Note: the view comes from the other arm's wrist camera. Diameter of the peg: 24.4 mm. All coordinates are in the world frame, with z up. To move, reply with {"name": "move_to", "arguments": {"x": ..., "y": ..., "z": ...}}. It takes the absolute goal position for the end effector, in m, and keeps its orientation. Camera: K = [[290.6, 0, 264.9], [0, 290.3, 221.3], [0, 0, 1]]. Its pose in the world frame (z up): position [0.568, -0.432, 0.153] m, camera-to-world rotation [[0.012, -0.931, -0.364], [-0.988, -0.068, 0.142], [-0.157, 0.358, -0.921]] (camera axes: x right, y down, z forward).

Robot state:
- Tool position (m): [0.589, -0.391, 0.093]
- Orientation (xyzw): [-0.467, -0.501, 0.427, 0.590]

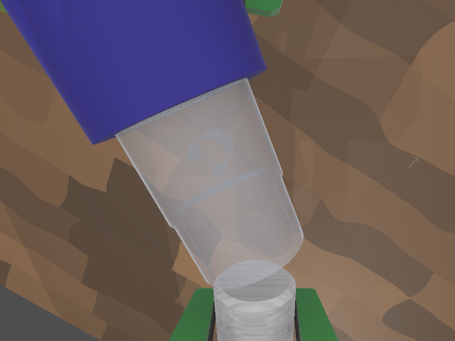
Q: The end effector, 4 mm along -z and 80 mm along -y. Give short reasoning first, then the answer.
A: Now at [0.589, -0.391, 0.093]
Move by [0.000, -0.080, -0.004]
x: 0.589 + 0.000 = 0.589
y: -0.391 - 0.080 = -0.471
z: 0.093 - 0.004 = 0.089
=> {"name": "move_to", "arguments": {"x": 0.589, "y": -0.471, "z": 0.089}}
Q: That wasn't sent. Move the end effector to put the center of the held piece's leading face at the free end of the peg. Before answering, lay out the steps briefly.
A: Now at [0.589, -0.391, 0.093]
Move by [-0.011, 0.000, -0.005]
x: 0.589 - 0.011 = 0.578
y: -0.391 + 0.000 = -0.391
z: 0.093 - 0.005 = 0.088
=> {"name": "move_to", "arguments": {"x": 0.578, "y": -0.391, "z": 0.088}}
